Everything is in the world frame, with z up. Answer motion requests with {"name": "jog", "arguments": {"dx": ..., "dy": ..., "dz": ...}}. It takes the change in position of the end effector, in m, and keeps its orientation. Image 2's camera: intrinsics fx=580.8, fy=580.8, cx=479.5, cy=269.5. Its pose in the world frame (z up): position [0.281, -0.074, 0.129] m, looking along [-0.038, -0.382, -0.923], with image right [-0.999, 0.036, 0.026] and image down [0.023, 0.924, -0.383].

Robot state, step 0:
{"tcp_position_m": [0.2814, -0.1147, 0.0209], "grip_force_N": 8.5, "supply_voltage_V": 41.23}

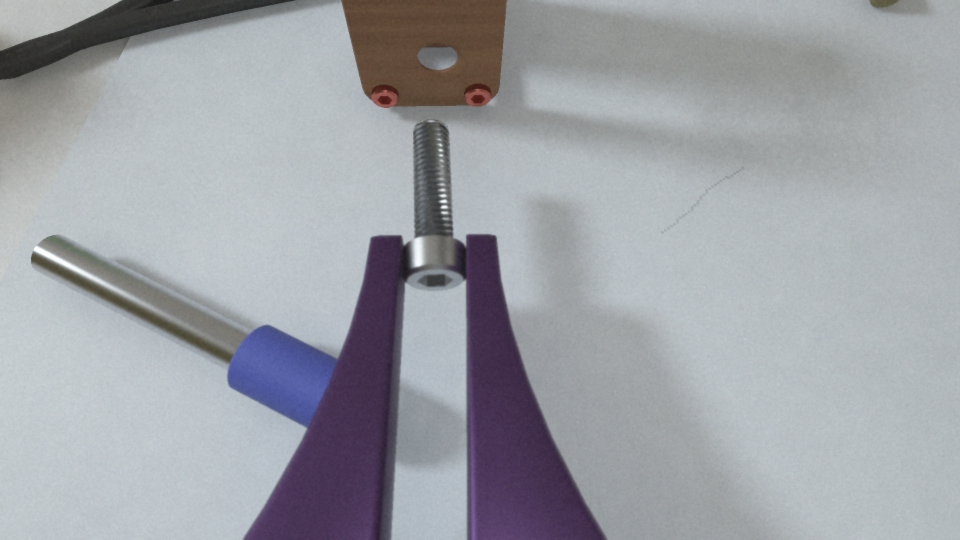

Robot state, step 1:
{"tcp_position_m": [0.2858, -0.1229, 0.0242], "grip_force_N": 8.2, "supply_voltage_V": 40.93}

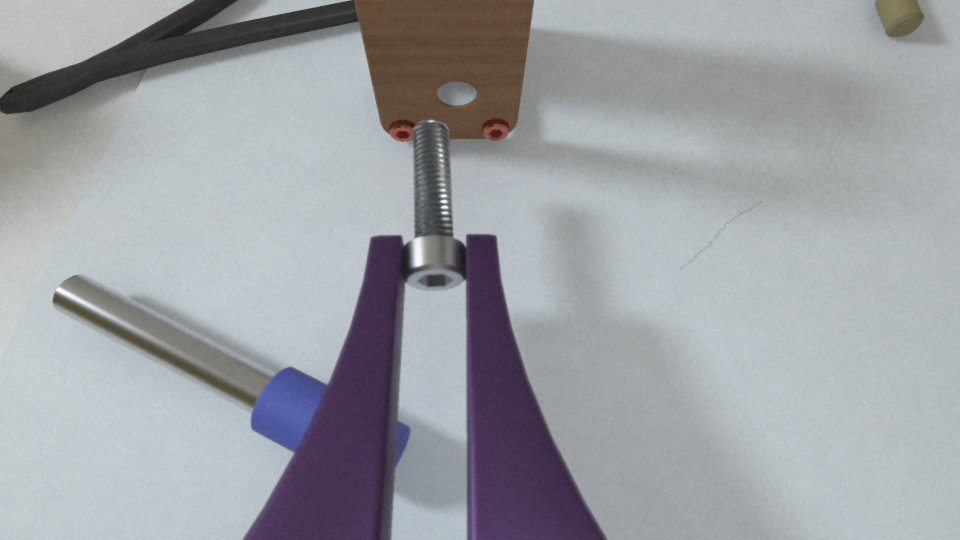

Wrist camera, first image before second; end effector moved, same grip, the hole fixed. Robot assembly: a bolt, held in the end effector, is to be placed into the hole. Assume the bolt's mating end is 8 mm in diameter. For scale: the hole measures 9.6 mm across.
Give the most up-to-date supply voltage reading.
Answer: 40.93 V
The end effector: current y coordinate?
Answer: -0.1229
